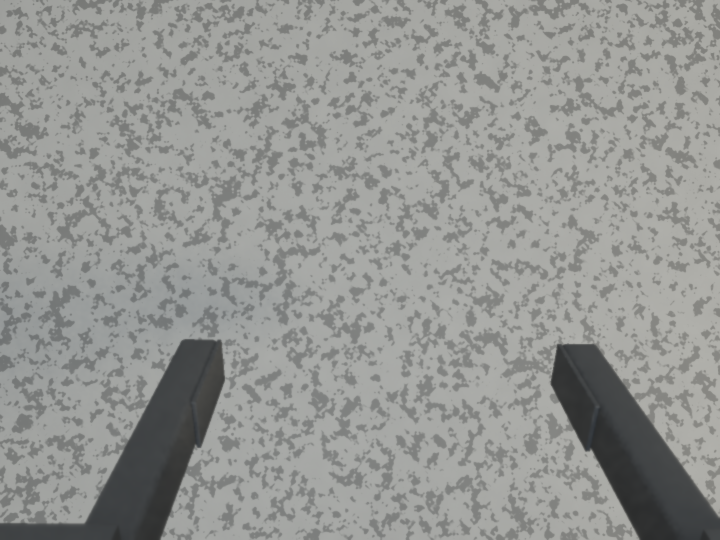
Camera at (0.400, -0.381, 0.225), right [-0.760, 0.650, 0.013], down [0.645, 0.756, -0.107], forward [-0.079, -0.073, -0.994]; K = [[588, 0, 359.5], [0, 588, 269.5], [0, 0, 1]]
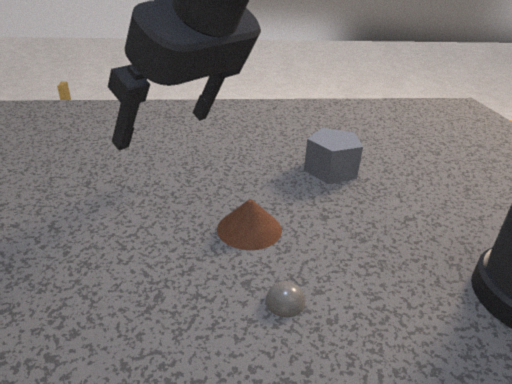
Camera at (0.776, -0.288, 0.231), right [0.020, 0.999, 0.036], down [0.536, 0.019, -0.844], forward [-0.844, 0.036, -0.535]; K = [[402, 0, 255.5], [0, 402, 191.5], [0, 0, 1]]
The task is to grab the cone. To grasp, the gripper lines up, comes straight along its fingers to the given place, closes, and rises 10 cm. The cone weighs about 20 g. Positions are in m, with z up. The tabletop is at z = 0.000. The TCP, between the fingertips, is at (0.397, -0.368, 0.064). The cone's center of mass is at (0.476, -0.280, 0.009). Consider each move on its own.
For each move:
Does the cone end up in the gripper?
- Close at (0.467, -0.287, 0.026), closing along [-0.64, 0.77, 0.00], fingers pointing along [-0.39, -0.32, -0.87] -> No.
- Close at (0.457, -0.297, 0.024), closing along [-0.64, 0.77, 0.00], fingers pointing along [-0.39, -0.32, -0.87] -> No.
